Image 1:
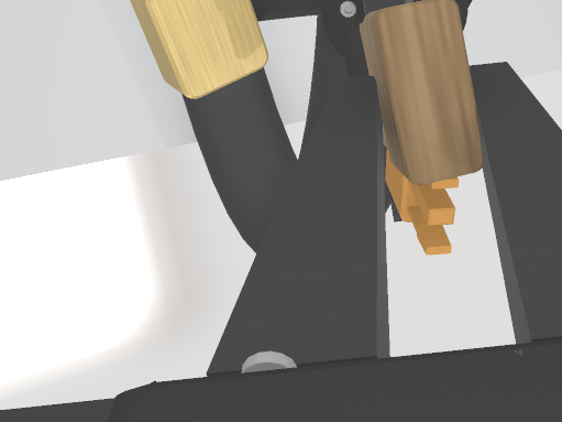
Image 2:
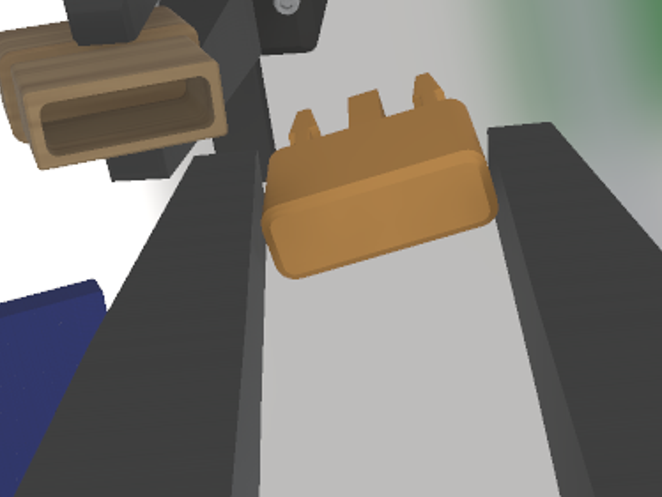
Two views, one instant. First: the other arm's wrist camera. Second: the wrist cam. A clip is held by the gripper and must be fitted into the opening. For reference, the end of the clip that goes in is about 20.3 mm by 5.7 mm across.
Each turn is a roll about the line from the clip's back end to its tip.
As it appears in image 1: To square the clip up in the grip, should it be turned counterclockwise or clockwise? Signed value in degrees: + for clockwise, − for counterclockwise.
-12

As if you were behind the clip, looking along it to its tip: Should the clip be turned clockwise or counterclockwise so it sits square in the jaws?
clockwise

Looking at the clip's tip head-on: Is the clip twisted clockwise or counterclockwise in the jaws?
clockwise
